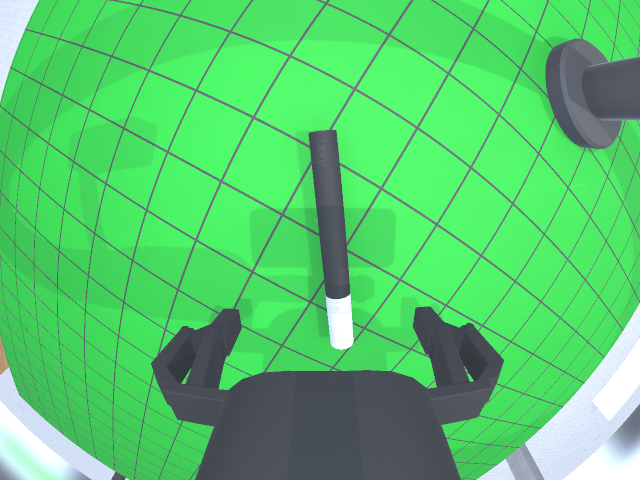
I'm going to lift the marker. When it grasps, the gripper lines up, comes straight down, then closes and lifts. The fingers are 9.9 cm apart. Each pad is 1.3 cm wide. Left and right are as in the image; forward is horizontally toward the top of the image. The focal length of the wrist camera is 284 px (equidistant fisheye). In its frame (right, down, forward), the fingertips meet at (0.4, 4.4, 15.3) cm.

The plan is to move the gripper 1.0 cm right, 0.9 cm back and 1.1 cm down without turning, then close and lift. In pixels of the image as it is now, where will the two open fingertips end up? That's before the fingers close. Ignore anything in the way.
(261, 321) and (421, 318)

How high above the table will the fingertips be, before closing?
2.7 cm

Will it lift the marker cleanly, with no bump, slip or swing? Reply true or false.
false

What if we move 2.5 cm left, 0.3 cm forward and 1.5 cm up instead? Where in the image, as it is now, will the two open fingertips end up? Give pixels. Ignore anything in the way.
(190, 324) and (375, 328)

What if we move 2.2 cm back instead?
(245, 349) and (408, 347)

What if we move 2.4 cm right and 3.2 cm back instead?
(285, 362) and (441, 355)

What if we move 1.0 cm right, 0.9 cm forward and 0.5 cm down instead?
(257, 301) and (430, 298)

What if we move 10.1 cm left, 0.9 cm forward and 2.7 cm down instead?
(126, 277) and (246, 281)

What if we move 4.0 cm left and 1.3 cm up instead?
(170, 324) and (345, 332)

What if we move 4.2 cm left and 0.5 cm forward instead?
(175, 306) and (341, 311)
